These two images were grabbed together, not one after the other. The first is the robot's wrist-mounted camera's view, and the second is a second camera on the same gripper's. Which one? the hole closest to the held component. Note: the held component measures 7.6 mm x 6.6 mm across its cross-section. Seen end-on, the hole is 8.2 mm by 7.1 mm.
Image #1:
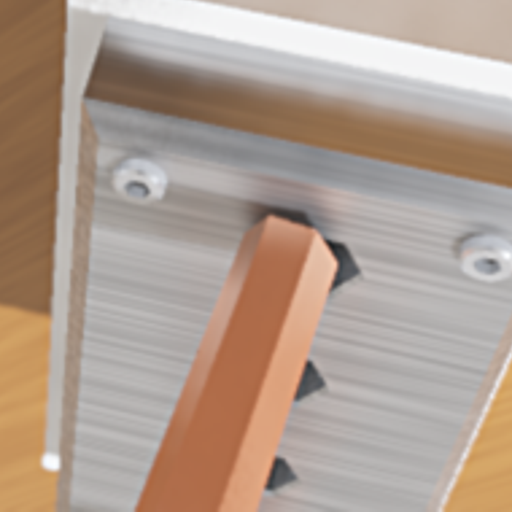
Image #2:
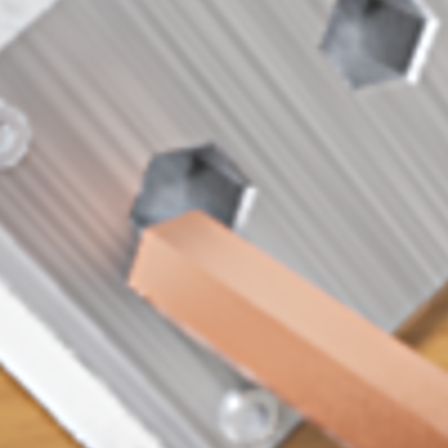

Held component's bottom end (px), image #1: x=292, y=243
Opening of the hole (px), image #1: x=309, y=266
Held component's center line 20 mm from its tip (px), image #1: x=206, y=480
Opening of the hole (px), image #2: x=192, y=203
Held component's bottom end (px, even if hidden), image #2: x=176, y=260
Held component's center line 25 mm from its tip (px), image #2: x=398, y=414
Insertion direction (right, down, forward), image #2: [-0.60, -0.35, 0.72]
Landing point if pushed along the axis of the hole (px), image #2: x=171, y=257
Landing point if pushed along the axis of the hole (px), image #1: x=293, y=236

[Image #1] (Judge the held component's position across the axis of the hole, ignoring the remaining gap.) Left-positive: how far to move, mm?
-1.6 mm

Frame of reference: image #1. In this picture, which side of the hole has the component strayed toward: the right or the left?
It has strayed toward the left.

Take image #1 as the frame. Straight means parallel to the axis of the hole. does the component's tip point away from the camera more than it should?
no

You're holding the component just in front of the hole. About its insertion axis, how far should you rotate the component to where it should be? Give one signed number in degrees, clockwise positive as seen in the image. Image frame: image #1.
+4.2°

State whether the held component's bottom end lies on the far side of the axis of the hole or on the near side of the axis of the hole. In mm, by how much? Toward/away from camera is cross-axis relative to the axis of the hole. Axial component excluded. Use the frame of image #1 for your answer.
Near side, 3.5 mm

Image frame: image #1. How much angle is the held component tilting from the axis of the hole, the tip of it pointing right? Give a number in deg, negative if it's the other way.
9.7

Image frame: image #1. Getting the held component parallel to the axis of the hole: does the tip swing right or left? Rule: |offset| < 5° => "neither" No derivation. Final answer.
Left

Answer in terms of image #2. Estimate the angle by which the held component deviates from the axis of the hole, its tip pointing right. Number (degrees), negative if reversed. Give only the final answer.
-7.3

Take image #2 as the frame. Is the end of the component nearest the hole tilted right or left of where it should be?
left

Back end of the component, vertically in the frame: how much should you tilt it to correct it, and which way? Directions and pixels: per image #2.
6.7°, up
